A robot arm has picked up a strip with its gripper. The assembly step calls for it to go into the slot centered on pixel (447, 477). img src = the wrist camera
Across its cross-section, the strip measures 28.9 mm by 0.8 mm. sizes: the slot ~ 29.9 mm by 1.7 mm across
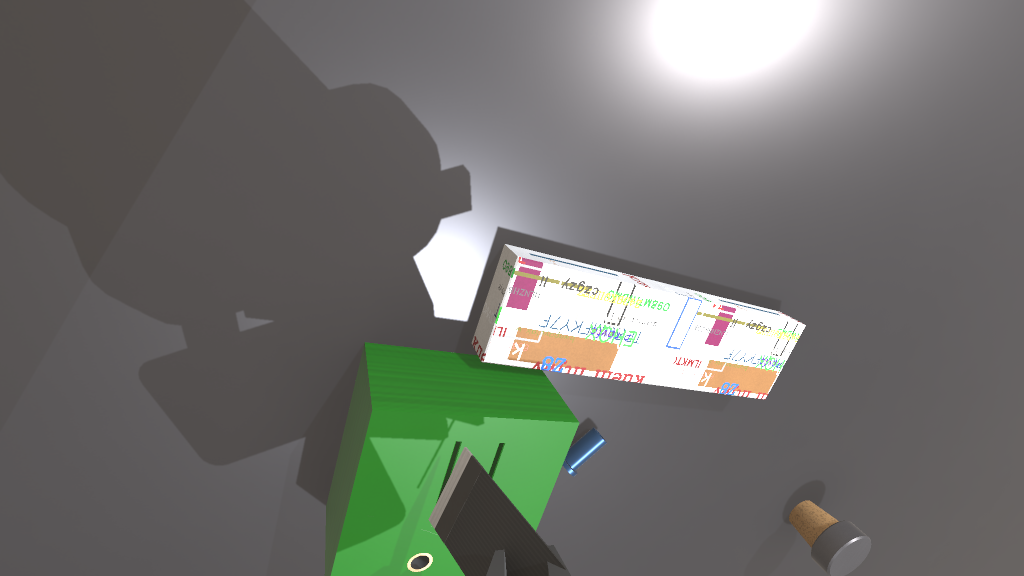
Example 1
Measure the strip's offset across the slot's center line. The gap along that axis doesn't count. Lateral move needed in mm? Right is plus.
0.7 mm
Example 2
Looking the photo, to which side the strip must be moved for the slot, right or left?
Right
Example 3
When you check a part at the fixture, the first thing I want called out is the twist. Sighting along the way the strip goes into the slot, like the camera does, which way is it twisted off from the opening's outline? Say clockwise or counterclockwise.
clockwise
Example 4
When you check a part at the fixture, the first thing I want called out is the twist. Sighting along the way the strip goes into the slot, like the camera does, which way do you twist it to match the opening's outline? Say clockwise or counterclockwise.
counterclockwise
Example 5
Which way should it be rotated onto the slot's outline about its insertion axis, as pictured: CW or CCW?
CCW
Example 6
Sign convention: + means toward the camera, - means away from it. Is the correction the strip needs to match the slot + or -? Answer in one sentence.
The correction is -.
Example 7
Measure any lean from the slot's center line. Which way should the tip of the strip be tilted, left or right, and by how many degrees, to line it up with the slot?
Right, 17 degrees
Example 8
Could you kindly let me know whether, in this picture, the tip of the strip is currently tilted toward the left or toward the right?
The tip is tilted toward the left.
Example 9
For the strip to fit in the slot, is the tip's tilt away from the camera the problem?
No
